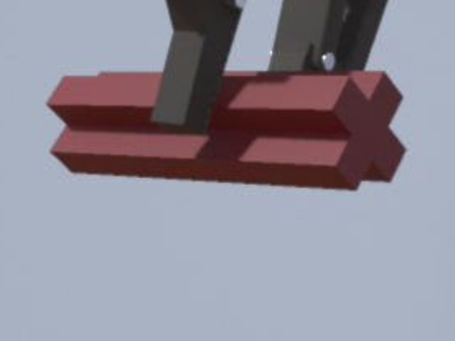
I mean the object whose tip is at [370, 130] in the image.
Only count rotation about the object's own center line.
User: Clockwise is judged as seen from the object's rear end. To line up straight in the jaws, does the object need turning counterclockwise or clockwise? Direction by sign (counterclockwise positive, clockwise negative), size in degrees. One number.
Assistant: -18.3
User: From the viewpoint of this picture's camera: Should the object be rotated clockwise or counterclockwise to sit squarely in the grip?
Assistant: counterclockwise
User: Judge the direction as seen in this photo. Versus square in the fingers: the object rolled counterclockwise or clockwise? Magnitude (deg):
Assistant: 18.3° clockwise
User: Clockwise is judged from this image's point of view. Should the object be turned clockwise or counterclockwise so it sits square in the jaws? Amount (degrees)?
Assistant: 18.3° counterclockwise
